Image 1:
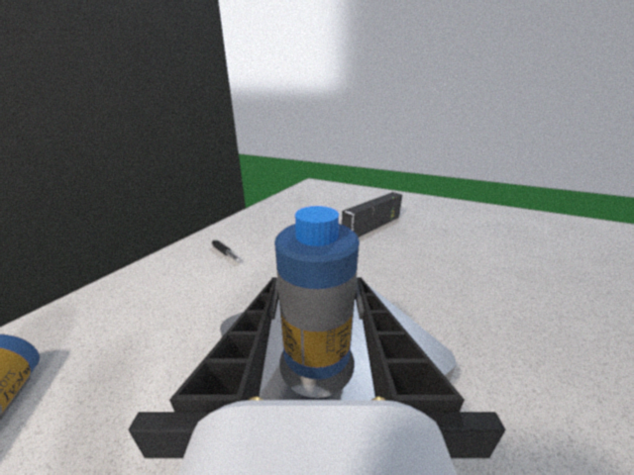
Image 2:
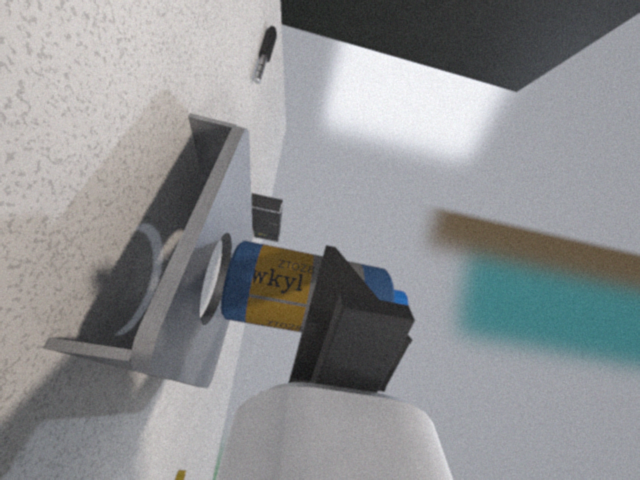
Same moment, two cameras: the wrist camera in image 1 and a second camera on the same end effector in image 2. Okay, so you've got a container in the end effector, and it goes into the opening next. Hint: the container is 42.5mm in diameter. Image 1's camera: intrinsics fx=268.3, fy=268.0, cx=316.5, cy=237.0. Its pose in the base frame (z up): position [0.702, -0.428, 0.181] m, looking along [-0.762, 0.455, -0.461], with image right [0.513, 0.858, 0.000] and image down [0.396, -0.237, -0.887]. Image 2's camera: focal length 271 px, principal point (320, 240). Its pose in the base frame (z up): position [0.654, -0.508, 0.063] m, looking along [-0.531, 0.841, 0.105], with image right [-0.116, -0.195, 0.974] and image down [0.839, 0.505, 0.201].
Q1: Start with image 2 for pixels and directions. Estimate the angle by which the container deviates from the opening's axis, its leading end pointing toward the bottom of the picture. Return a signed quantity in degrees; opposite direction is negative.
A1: 0
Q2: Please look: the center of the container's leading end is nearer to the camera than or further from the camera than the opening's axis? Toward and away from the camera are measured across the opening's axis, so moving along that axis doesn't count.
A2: Further
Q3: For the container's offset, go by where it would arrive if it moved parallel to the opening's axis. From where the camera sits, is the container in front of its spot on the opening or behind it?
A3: behind
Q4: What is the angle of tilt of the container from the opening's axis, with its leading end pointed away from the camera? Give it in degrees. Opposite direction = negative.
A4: 0
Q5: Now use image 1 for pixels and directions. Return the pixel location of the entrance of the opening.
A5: (317, 360)
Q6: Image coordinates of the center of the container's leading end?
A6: (316, 350)
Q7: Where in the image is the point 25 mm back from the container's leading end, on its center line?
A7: (316, 322)
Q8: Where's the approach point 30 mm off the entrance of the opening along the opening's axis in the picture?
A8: (317, 326)
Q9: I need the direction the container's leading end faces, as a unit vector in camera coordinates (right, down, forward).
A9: [0.00, 0.89, 0.46]
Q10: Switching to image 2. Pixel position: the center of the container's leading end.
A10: (232, 278)
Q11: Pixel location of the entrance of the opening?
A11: (218, 277)
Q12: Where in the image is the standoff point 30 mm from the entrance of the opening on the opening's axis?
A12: (274, 288)
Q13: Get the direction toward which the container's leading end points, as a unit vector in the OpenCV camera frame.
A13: [-0.97, -0.20, -0.10]
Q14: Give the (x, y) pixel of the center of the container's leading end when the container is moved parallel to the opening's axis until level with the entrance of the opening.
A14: (219, 275)
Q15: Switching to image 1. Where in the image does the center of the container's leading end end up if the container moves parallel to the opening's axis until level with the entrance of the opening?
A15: (316, 358)
